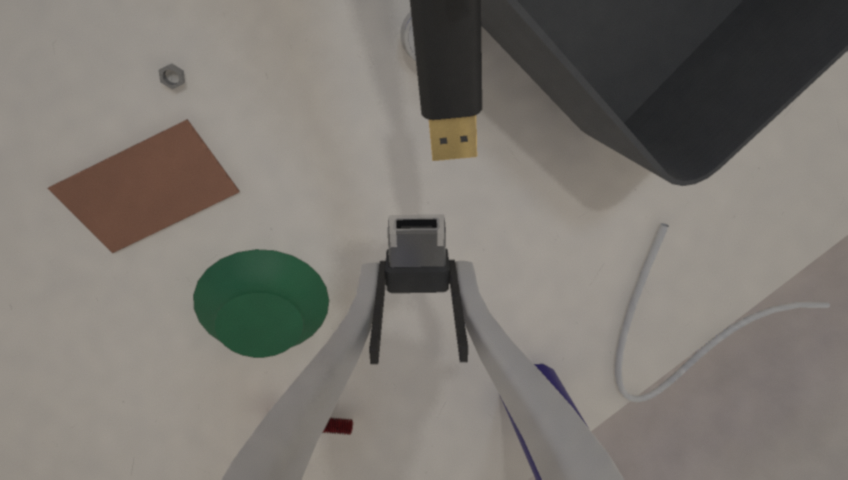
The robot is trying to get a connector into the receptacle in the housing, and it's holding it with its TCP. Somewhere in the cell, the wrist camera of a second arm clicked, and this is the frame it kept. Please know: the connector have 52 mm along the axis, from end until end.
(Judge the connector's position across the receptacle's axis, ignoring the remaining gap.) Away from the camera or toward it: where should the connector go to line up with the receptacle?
Away from it
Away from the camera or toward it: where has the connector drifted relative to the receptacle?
Toward it
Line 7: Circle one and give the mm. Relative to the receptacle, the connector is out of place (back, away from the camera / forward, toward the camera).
Forward, toward the camera, 4.1 mm
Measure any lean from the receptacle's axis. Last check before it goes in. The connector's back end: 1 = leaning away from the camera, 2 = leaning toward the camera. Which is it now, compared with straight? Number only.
2
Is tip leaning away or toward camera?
away
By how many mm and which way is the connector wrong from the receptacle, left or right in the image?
10.6 mm right
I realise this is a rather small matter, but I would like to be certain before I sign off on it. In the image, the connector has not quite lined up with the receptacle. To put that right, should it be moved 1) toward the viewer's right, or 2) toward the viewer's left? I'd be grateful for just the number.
2
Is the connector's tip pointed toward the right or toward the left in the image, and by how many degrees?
Toward the right, 5.0°
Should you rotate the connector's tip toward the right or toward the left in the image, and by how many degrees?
Toward the left, 5.0°
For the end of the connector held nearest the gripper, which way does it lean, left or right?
left
